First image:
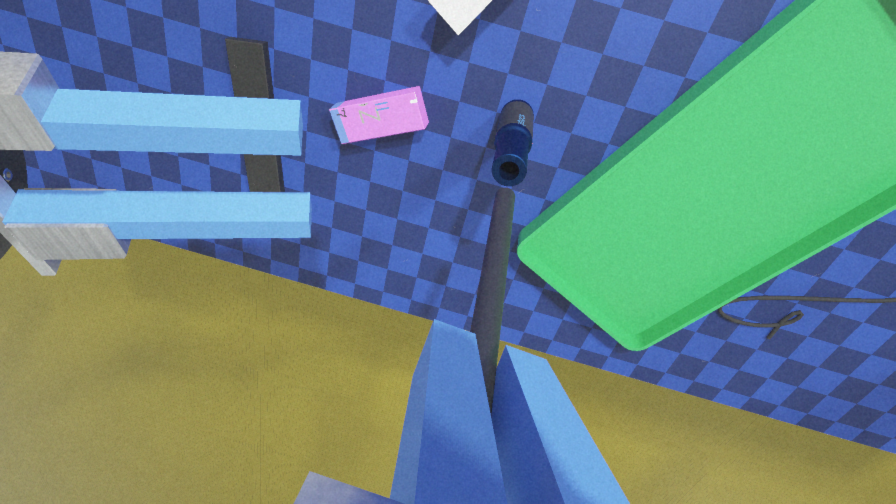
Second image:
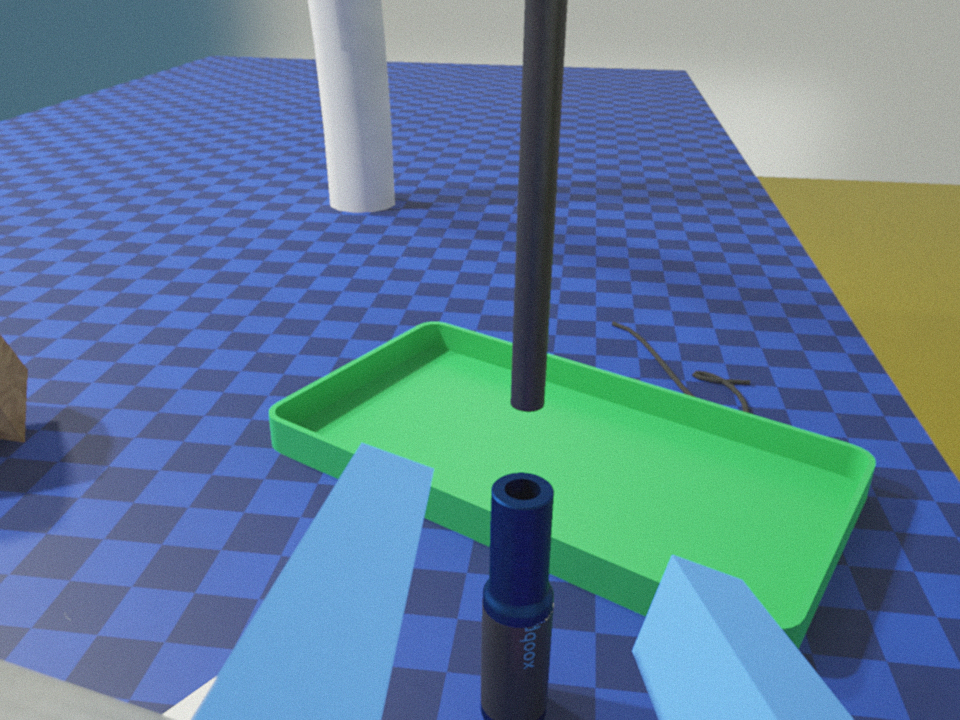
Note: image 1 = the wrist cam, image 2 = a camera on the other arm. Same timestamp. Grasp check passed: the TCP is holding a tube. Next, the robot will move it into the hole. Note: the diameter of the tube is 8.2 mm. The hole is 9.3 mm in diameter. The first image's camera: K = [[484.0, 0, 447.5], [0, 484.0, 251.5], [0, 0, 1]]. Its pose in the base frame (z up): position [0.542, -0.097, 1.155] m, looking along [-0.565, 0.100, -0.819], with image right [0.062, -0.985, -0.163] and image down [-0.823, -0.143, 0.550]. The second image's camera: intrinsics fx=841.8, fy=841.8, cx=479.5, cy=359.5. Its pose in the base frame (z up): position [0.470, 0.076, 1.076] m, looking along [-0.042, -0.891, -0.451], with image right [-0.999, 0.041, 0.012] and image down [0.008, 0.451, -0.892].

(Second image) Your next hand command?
It's lined up and straight, so guide it straight in.
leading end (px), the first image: x=505, y=196
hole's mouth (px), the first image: x=509, y=170
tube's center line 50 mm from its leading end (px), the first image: x=494, y=266
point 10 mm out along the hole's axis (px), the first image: x=507, y=180
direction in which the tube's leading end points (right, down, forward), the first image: [0.16, -0.55, 0.82]
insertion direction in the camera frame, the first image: [0.16, -0.55, 0.82]
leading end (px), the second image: x=527, y=403
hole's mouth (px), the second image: x=522, y=489
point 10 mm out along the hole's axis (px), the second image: x=524, y=455
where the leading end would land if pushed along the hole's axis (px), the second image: x=523, y=489
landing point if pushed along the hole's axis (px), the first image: x=508, y=171
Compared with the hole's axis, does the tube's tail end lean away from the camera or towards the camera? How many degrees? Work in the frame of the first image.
away, 0.2°
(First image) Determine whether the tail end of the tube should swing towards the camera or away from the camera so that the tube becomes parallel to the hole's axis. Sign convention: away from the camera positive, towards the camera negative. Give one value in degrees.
-0.2
